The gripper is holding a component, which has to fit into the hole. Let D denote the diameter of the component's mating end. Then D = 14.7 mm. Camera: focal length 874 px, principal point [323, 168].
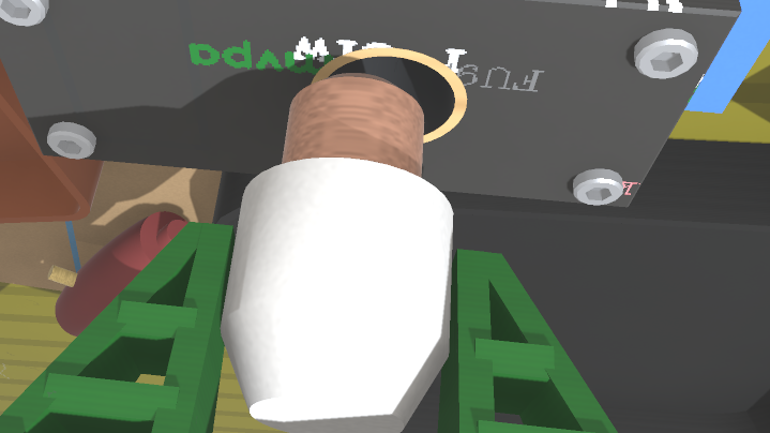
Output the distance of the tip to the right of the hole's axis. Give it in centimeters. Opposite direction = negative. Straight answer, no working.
-0.3
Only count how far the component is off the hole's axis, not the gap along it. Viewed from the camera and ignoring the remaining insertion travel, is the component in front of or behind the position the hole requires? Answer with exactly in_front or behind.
in_front
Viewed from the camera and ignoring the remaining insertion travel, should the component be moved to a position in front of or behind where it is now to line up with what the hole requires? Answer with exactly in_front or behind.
behind
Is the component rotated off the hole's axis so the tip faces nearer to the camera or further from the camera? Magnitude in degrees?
3° nearer
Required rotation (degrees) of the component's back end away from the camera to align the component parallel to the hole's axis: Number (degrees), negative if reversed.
-3
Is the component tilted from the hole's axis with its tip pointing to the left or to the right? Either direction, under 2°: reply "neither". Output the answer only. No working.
neither
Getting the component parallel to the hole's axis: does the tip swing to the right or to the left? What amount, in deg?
0°
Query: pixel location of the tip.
[358, 101]
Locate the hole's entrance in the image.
[387, 100]
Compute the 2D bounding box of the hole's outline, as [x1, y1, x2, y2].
[321, 55, 455, 140]
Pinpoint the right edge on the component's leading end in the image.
[404, 105]
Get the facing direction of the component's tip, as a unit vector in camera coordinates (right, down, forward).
[0.10, -0.85, 0.51]
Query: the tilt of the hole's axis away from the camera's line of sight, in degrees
51
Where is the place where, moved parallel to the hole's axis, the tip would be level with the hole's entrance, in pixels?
[359, 87]
